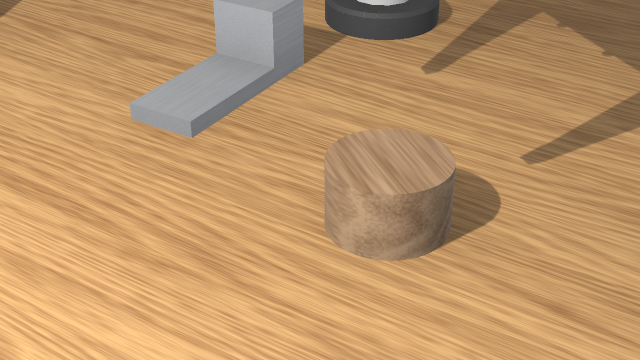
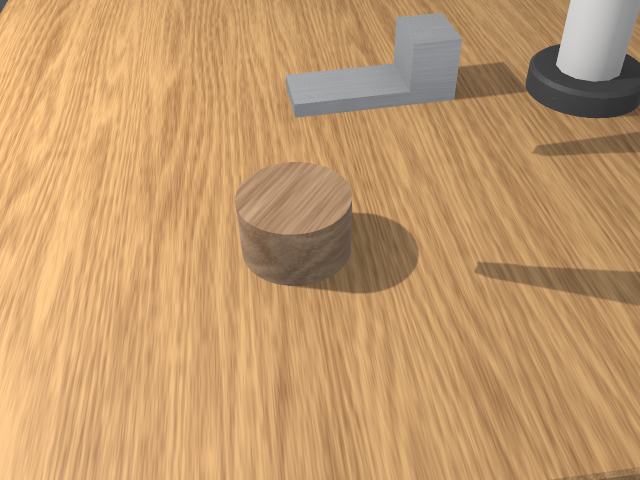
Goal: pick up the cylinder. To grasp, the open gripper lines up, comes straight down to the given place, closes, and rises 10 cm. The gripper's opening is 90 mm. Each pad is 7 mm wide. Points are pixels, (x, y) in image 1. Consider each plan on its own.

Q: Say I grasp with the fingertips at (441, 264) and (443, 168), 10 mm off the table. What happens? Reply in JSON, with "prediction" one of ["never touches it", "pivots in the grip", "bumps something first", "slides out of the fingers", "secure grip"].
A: {"prediction": "slides out of the fingers"}

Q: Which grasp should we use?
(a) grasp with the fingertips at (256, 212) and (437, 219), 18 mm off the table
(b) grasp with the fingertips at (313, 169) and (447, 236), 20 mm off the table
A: (b)

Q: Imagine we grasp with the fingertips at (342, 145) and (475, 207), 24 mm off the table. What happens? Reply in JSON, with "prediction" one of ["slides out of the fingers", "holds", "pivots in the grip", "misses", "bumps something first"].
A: {"prediction": "holds"}

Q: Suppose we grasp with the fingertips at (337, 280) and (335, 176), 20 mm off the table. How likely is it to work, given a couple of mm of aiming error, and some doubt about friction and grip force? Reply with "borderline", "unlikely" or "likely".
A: unlikely

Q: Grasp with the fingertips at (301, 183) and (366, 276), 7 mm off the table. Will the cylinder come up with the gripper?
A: No

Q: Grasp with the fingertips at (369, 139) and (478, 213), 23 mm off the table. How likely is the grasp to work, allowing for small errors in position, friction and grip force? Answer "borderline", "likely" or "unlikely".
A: borderline

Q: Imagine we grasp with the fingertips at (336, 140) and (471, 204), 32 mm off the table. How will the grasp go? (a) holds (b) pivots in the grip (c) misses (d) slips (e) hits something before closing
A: a

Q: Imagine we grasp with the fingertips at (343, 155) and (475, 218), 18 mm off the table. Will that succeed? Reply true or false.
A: true

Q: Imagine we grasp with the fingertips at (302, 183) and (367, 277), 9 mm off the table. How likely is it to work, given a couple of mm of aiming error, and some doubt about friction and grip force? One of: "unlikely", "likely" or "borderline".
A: unlikely

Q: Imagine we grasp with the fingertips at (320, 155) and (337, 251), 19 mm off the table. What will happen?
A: It slips out as the fingers close.
